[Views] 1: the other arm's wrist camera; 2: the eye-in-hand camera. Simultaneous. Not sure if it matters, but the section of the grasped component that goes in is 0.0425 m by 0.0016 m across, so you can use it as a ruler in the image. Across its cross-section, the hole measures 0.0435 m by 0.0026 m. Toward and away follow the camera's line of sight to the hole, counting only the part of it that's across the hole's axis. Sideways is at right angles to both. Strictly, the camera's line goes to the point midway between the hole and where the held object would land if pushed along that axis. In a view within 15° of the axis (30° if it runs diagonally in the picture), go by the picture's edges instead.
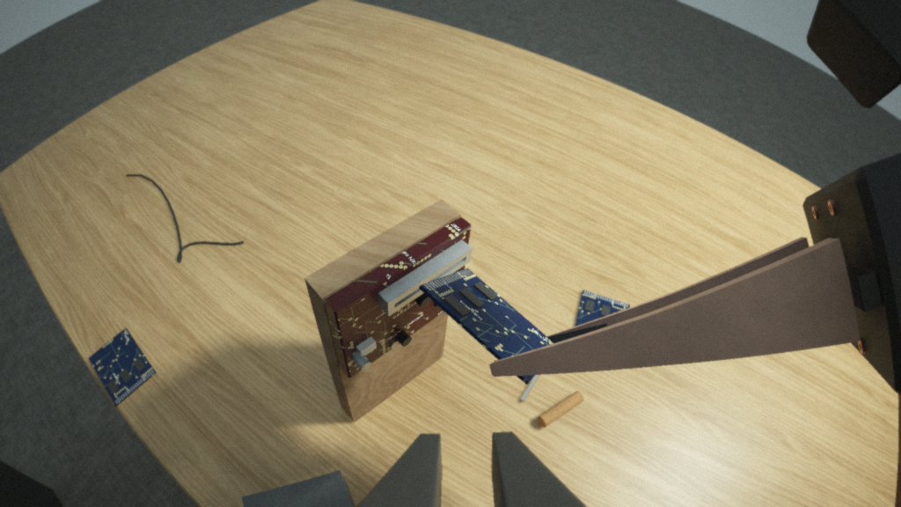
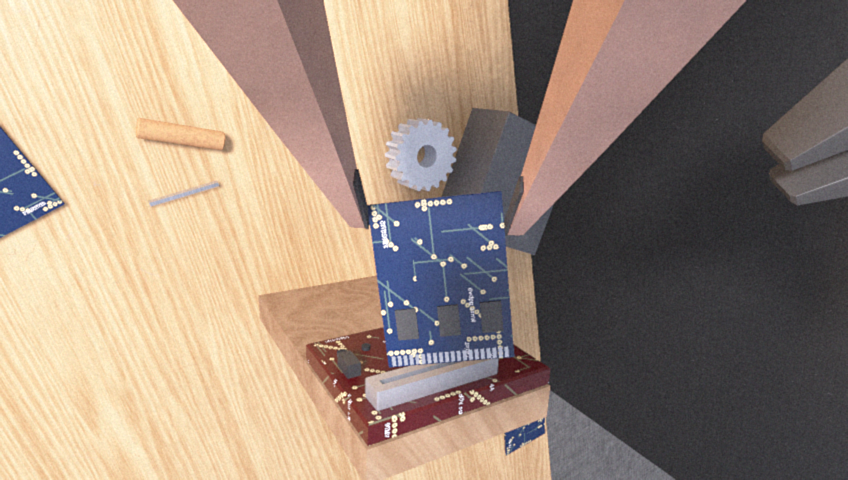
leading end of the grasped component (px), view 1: (445, 277)
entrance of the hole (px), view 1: (432, 281)
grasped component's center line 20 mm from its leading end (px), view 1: (479, 307)
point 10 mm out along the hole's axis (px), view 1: (447, 294)
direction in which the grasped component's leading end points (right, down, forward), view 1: [-0.72, -0.62, 0.29]
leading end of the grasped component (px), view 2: (451, 361)
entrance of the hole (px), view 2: (435, 367)
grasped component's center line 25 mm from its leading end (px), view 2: (443, 291)
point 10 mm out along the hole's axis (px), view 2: (436, 342)
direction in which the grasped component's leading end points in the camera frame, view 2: [0.11, 0.97, 0.21]
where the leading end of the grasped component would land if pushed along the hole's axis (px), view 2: (450, 380)
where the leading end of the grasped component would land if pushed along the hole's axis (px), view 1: (433, 266)
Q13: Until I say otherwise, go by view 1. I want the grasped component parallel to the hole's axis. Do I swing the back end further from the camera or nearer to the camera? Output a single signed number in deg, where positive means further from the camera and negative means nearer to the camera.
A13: -10
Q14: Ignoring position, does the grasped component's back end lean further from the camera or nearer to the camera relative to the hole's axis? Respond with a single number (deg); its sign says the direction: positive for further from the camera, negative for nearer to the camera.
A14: +10
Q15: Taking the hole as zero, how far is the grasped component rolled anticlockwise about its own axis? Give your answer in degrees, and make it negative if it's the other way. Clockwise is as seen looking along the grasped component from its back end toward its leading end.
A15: -33
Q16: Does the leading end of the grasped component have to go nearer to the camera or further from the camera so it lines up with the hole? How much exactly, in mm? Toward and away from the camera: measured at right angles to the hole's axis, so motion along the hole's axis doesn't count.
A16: 8.5 mm further
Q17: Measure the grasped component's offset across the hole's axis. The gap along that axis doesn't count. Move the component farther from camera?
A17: Yes
